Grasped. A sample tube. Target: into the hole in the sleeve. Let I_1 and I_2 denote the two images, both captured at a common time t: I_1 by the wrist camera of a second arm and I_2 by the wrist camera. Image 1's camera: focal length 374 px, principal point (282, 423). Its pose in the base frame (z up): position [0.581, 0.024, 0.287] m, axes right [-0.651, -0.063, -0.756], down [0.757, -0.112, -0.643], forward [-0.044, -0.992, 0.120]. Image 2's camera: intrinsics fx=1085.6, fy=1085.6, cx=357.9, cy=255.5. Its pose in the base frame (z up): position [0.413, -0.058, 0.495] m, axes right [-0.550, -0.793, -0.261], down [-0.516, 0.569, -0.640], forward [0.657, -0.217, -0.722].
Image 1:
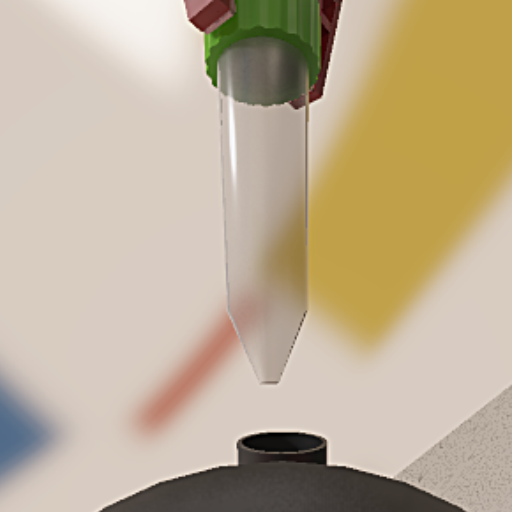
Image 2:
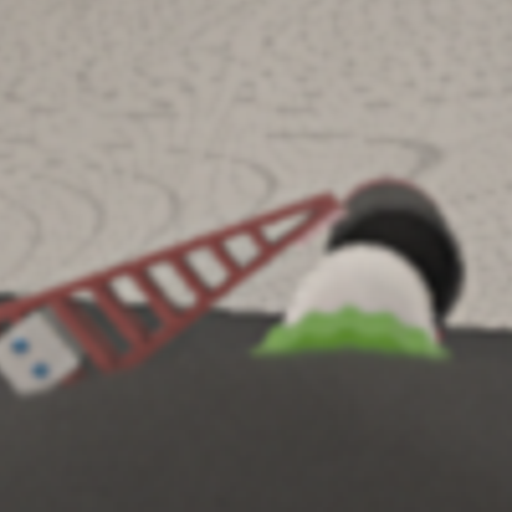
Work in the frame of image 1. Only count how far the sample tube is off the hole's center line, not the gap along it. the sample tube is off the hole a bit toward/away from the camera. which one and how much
toward, 5.6 mm

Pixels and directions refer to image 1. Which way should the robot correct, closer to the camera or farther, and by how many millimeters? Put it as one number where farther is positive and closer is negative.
+5.6 mm

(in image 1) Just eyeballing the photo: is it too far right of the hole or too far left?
It's too far left.

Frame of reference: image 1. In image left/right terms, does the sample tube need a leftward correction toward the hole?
No
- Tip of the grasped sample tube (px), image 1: (269, 383)
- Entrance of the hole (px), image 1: (282, 441)
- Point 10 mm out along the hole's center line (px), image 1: (282, 415)
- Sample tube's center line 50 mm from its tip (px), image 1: (266, 230)
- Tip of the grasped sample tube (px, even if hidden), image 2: (364, 289)
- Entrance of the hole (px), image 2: (394, 272)
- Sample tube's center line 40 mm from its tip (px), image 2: (359, 333)
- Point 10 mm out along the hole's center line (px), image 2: (395, 280)
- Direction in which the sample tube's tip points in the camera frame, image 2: [0.03, -0.17, 0.98]
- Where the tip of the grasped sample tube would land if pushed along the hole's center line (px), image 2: (363, 271)
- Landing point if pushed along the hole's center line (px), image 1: (269, 445)

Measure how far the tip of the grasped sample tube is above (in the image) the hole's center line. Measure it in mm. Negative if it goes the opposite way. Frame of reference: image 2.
0.3

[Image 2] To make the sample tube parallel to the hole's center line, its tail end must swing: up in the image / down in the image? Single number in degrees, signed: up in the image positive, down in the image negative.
0

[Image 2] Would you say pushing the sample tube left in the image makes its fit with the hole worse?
Yes

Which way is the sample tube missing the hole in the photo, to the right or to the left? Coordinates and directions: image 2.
It's missing it to the left.
